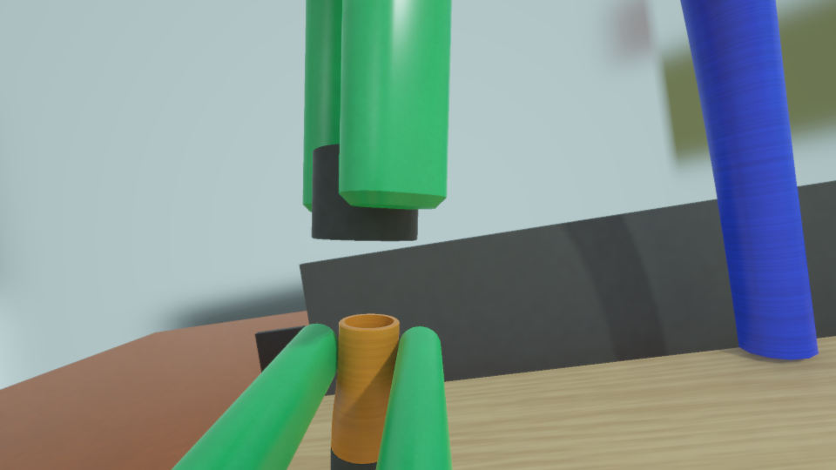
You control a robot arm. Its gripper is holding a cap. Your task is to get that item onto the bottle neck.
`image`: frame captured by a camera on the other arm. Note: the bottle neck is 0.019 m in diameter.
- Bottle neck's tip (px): (369, 321)
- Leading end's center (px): (365, 239)
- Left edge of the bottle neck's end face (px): (338, 321)
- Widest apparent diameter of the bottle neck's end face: 60 px
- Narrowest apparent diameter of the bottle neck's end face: 16 px
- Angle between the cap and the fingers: 0°
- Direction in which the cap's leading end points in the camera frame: [-0.02, 1.00, 0.02]
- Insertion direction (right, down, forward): [-0.02, 1.00, 0.02]
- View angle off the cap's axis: 88°
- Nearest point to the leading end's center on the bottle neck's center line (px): (371, 236)
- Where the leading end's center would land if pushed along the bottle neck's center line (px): (363, 354)

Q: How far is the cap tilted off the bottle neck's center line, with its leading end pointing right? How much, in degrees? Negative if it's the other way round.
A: 0

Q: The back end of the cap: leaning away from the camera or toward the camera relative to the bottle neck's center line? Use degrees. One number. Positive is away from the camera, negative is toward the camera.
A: 0

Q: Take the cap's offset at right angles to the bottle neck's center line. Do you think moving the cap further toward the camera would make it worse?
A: Yes
